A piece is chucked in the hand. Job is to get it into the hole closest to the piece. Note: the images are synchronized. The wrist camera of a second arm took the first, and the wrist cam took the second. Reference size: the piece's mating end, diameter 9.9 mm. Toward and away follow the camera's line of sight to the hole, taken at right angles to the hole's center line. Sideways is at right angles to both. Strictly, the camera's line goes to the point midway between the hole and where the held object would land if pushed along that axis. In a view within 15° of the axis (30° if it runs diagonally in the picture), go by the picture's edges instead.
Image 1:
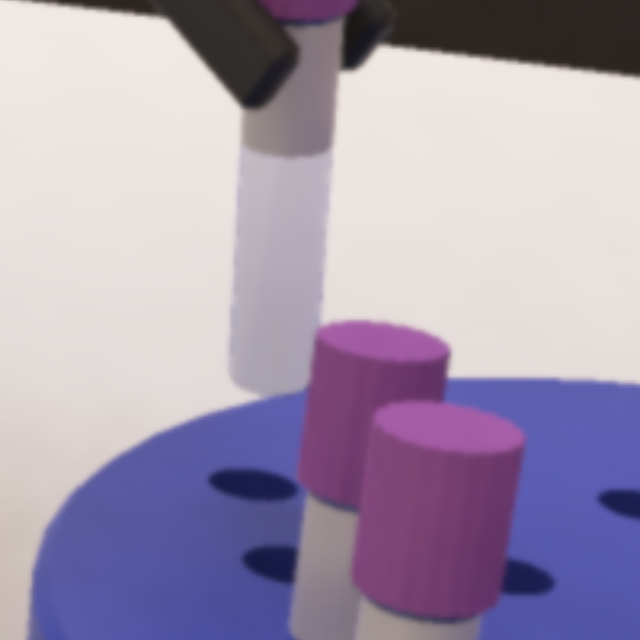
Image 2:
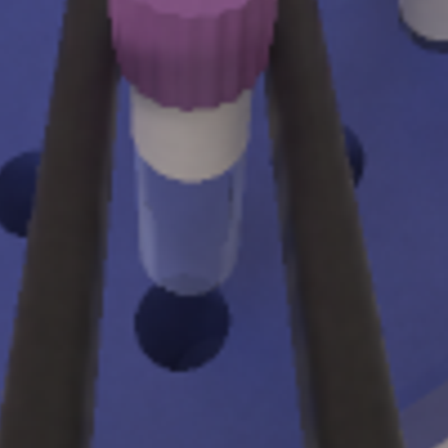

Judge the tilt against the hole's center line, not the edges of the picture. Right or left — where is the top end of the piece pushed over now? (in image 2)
It is pushed over to the right.
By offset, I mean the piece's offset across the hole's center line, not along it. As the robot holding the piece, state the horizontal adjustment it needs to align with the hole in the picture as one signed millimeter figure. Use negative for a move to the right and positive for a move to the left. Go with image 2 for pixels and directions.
+4 mm
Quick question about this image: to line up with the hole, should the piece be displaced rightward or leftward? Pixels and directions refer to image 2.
It should be displaced leftward.
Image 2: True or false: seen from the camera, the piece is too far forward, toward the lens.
False
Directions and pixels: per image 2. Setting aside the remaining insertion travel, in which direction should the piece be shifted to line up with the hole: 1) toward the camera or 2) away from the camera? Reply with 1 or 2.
1
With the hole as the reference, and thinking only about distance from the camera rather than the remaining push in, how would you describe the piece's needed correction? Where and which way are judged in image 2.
Closer to the camera
